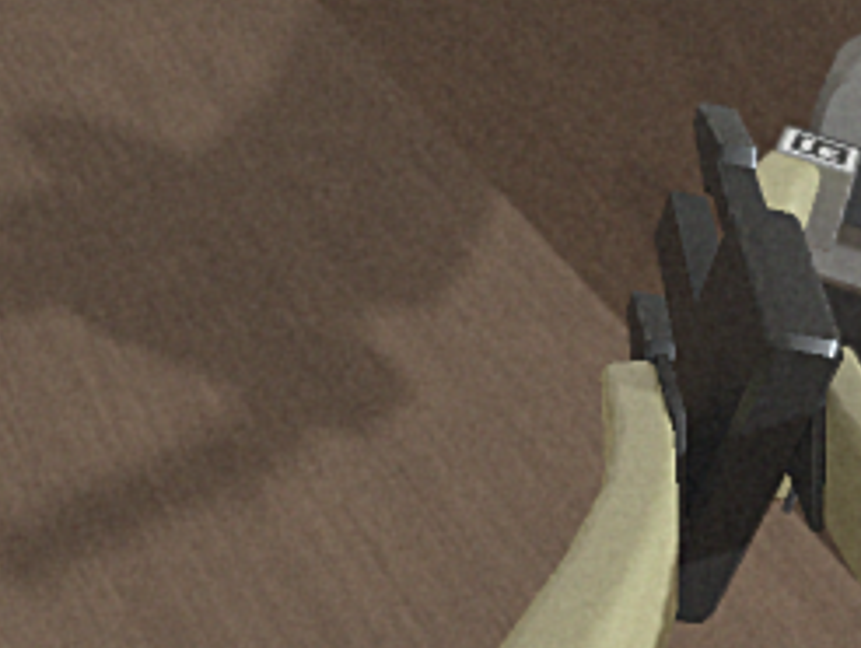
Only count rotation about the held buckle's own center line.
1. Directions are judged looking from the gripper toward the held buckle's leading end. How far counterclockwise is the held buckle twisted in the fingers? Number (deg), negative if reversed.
-18
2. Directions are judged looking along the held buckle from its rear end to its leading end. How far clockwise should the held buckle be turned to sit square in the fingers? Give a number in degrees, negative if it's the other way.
-18
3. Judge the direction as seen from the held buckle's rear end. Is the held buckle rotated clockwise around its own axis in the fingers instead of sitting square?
Yes
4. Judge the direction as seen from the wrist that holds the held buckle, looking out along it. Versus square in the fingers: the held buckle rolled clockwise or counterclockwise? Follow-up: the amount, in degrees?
Clockwise, 18°
